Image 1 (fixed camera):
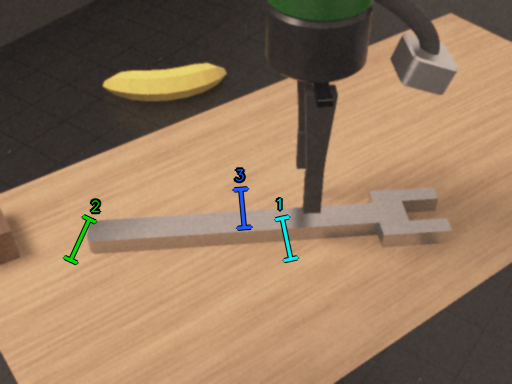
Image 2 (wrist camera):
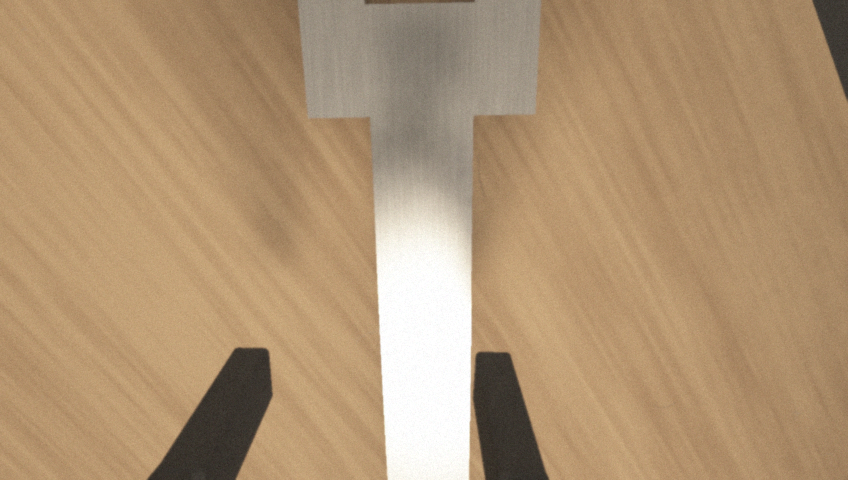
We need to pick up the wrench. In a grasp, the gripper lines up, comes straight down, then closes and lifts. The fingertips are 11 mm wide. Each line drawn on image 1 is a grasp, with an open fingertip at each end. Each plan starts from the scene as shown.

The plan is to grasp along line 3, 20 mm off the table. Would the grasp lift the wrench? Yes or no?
No

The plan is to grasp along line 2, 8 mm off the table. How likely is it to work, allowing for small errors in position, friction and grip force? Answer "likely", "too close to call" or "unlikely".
unlikely
